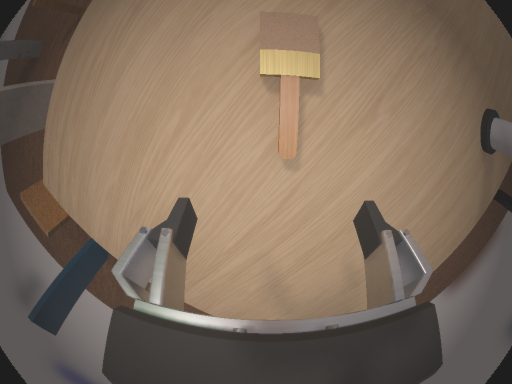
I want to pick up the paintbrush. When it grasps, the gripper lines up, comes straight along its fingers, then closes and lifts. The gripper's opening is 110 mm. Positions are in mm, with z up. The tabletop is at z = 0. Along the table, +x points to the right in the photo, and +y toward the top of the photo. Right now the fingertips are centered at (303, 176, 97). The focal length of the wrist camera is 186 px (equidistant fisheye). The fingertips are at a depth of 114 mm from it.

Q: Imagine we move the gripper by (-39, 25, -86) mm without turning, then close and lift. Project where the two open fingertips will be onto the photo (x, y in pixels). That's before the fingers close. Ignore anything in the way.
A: (185, 146) and (290, 145)

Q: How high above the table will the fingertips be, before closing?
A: 11 mm

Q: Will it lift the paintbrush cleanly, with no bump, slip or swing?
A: No

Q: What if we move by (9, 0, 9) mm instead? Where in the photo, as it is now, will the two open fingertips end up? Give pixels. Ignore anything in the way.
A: (202, 217) and (374, 218)

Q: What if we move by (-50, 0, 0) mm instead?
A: (134, 205) and (286, 211)

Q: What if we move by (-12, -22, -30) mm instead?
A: (196, 213) and (325, 215)

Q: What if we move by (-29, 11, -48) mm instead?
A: (180, 169) and (306, 170)

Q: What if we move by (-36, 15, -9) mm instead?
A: (150, 182) and (308, 183)

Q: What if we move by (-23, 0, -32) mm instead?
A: (180, 188) and (316, 190)

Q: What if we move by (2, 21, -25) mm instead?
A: (203, 166) and (352, 170)

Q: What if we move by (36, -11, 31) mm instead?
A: (244, 259) and (413, 247)
